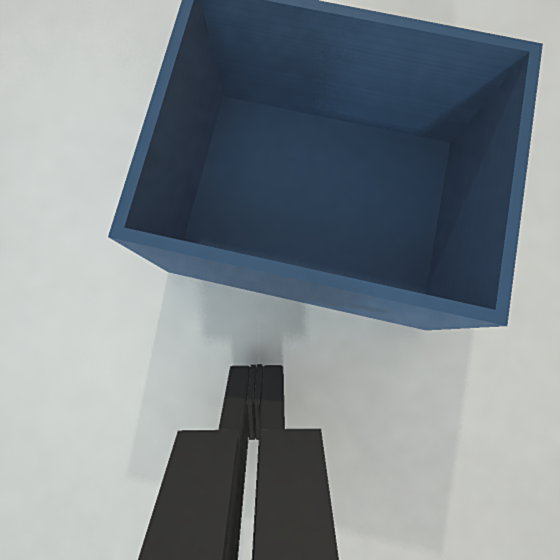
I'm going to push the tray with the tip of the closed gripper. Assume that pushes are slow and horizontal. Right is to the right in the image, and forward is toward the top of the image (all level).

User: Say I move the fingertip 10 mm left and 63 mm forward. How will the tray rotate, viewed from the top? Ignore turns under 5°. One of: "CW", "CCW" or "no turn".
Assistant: CW
